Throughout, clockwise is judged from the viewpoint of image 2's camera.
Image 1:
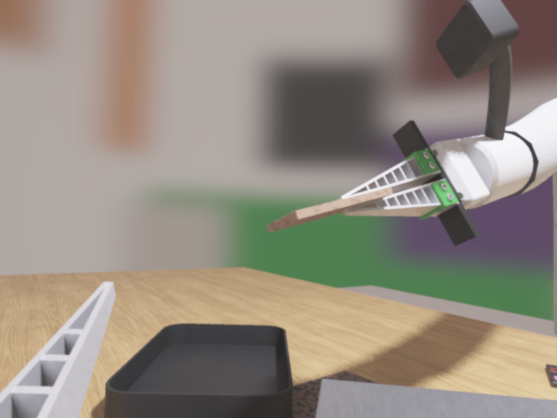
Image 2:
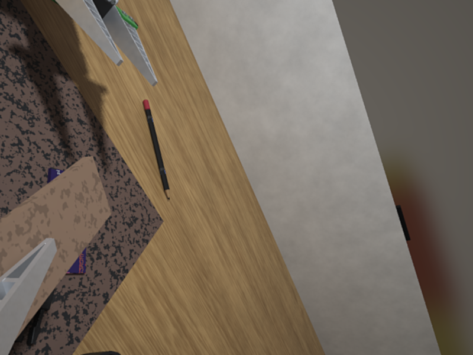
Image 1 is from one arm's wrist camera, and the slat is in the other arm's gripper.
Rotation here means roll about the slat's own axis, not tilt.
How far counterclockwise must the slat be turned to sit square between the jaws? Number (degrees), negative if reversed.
-9
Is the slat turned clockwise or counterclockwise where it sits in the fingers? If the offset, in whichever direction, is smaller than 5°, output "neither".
counterclockwise
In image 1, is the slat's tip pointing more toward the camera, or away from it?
toward
